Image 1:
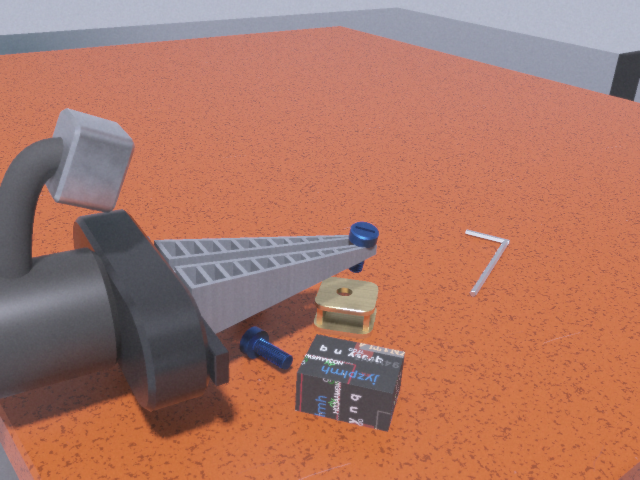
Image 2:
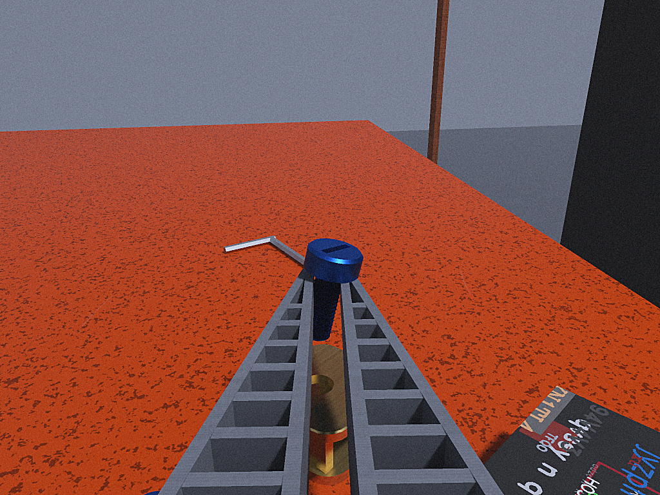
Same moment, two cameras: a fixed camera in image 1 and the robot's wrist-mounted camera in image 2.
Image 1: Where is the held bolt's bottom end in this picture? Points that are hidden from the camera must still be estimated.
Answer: (355, 268)
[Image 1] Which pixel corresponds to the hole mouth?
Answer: (344, 291)
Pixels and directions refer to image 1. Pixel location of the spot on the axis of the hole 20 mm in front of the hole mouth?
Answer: (346, 259)
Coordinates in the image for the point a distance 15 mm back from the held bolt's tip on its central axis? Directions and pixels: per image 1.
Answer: (360, 247)
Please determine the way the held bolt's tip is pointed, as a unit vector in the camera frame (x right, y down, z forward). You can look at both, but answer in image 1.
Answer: [-0.17, 0.78, 0.60]
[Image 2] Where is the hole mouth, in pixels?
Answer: (318, 384)
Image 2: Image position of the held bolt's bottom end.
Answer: (316, 334)
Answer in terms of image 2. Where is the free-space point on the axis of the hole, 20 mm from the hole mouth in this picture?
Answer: (316, 323)
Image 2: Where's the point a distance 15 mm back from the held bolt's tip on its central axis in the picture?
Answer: (327, 287)
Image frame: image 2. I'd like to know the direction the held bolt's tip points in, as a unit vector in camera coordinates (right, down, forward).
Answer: [-0.21, 0.91, 0.37]
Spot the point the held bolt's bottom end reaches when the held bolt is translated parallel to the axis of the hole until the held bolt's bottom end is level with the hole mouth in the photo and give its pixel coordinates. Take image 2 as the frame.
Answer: (316, 371)
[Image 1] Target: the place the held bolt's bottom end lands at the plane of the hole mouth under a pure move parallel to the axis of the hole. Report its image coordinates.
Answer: (353, 289)
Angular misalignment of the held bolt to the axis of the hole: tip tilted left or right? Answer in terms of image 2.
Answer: Left
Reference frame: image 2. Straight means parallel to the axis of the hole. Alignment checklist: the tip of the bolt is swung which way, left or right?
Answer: left
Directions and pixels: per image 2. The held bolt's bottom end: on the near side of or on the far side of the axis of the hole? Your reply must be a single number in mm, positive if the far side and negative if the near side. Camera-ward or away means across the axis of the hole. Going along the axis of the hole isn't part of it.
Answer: 6
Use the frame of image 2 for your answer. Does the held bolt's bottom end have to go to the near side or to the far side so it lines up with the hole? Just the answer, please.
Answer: Near side
